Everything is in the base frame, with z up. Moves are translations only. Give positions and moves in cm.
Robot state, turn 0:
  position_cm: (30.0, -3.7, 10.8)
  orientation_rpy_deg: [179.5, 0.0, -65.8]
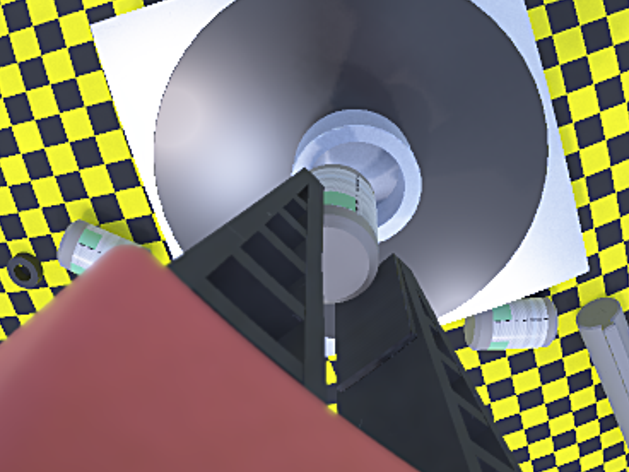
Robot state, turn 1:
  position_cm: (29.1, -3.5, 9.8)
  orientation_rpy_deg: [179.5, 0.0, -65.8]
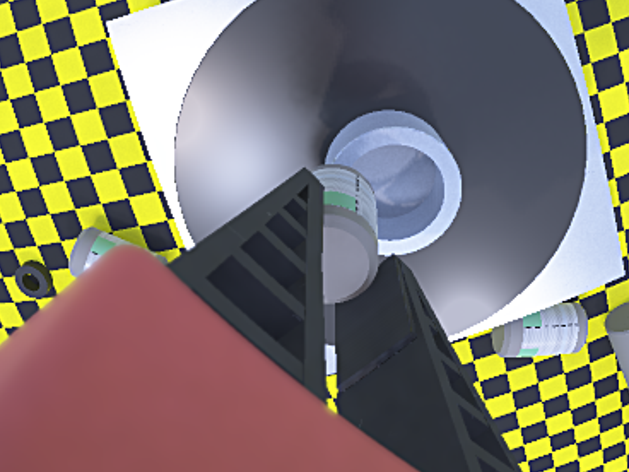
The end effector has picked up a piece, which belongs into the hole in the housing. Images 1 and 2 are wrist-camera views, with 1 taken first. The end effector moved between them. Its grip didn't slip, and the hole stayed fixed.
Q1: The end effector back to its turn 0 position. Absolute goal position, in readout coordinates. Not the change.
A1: (30.0, -3.7, 10.8)

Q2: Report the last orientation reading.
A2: [179.5, 0.0, -65.8]
